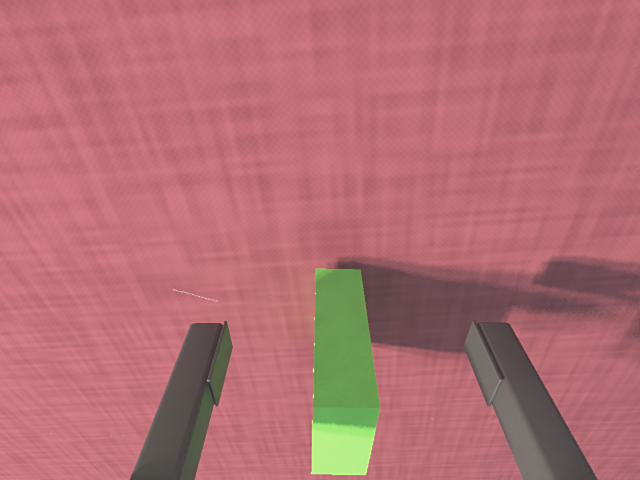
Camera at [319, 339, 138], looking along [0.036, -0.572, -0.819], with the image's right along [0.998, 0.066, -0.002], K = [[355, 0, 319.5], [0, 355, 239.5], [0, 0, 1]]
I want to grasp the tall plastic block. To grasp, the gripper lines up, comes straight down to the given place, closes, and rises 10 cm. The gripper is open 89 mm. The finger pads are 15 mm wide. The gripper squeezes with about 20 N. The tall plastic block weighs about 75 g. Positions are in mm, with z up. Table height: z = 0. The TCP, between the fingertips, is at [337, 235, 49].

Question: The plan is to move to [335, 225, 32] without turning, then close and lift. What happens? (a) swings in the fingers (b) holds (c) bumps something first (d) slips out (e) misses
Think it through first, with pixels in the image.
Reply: Open fingertips: [236, 316] and [442, 316]
Their height above the table: 32 mm
Way in: clear.
The fingers overlap it by 41 mm from their tips.
Width at the pads: 22 mm
Once gripped, the pads press on it head-on.
Weight: about 75 g
Center of mass: [338, 362], 24 mm horizontally from the middle of where it's gripped
The pads can hold that.
Answer: b

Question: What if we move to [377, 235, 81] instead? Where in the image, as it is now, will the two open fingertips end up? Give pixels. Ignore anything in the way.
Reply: [341, 421] and [632, 421]

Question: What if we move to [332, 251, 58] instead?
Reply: [207, 319] and [477, 319]
